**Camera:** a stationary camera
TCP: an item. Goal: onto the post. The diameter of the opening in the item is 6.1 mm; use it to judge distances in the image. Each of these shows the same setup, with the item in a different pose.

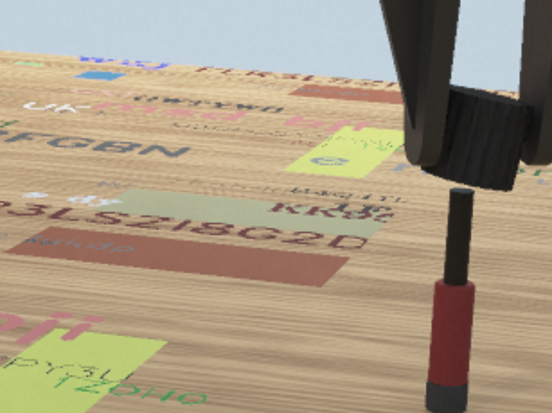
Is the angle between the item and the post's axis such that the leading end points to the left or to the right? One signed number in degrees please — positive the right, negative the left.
-10
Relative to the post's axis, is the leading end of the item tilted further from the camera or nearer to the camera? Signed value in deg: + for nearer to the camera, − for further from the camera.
4
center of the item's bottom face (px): [466, 179]
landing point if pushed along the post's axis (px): [465, 192]

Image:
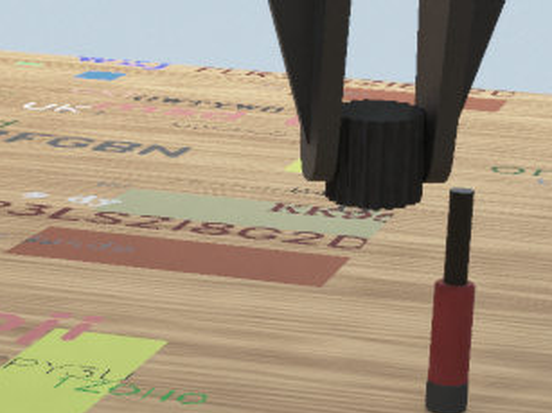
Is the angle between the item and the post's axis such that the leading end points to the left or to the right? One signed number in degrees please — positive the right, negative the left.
1
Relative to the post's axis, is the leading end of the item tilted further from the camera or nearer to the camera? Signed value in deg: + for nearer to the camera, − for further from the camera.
-4
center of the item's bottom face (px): [373, 196]
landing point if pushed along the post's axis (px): [373, 200]

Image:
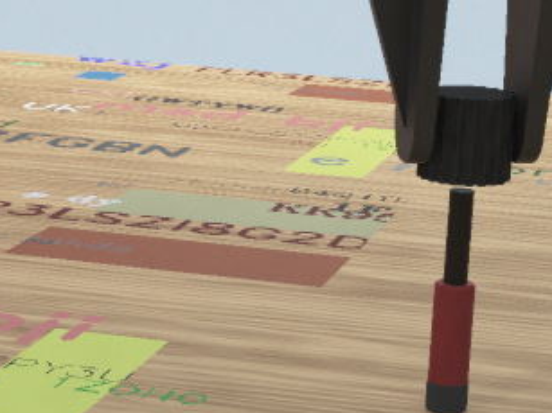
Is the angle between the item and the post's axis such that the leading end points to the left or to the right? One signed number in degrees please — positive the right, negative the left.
0
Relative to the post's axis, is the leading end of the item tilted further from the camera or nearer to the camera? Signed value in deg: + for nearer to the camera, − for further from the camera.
0
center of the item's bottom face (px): [463, 177]
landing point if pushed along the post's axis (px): [462, 190]

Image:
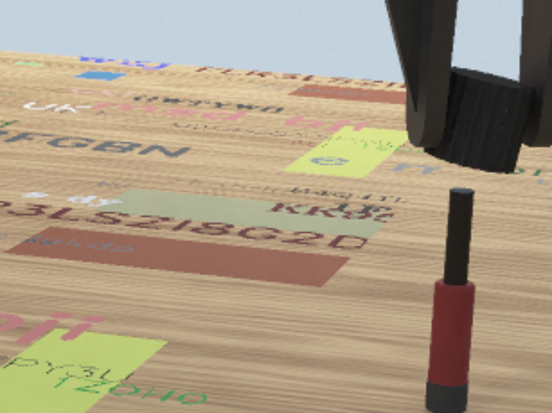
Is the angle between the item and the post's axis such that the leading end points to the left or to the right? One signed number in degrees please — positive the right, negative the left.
-10
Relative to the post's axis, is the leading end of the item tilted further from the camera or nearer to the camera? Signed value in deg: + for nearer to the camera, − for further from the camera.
2
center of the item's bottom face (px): [468, 161]
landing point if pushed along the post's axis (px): [466, 188]

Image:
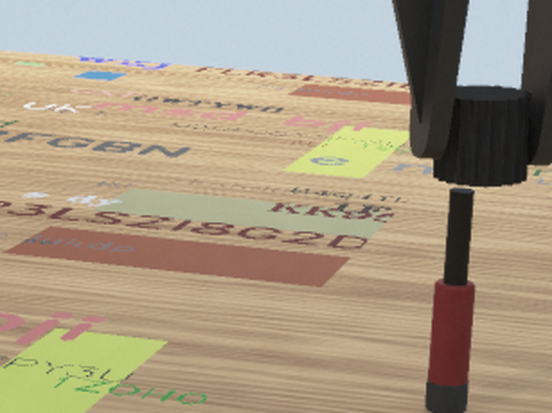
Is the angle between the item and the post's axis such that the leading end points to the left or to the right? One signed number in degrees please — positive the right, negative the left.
2
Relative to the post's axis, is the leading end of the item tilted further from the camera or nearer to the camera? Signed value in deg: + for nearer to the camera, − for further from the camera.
-1
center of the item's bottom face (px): [480, 177]
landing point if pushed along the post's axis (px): [479, 189]

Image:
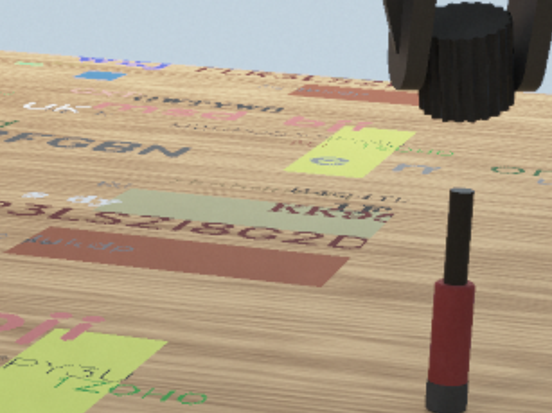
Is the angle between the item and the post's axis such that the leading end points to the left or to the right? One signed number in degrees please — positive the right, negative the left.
7
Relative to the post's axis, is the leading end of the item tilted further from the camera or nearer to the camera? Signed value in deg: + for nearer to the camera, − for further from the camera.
-16
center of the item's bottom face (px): [467, 102]
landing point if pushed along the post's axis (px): [460, 193]

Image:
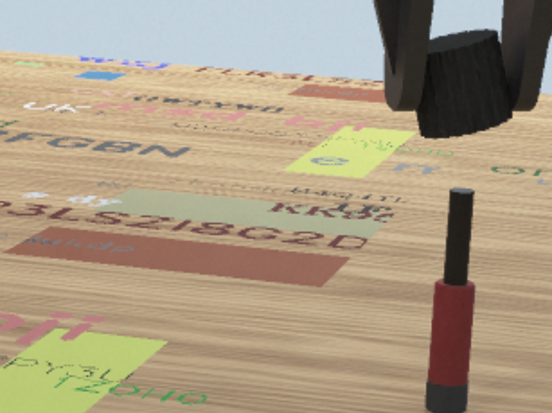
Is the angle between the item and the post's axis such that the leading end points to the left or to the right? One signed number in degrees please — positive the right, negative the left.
15
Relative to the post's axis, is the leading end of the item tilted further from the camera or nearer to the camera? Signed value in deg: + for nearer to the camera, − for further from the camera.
-3
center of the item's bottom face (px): [466, 125]
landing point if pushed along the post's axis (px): [461, 187]

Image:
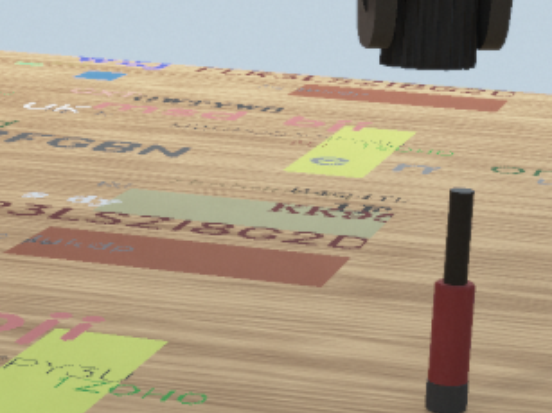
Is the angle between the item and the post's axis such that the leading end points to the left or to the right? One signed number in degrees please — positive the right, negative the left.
1
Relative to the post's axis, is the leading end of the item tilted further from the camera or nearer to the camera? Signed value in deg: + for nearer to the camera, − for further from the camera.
2
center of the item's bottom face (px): [427, 65]
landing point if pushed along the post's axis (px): [418, 190]
